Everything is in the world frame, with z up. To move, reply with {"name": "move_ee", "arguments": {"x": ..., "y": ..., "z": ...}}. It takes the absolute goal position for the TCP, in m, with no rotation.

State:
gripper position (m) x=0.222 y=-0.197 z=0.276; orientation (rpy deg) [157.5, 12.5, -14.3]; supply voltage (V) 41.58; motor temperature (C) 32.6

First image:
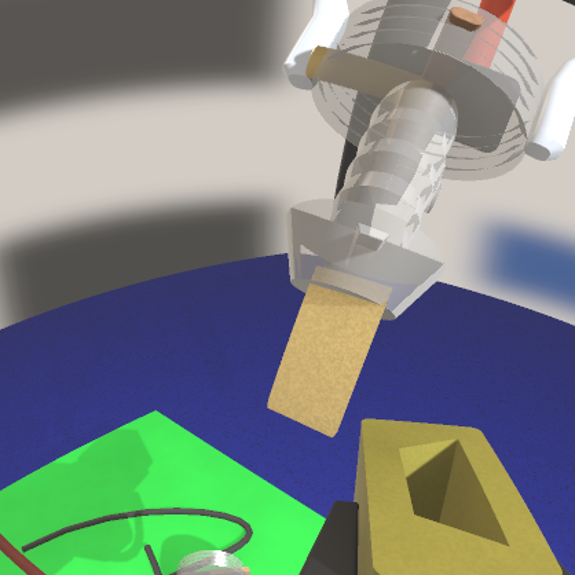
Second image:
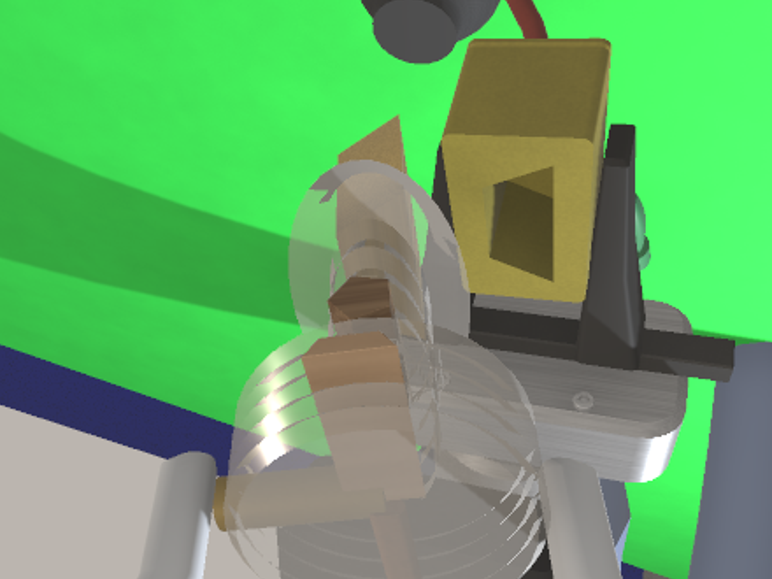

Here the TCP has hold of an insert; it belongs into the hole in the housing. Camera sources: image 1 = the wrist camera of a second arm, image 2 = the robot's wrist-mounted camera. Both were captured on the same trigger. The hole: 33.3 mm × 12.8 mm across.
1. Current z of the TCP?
0.276 m
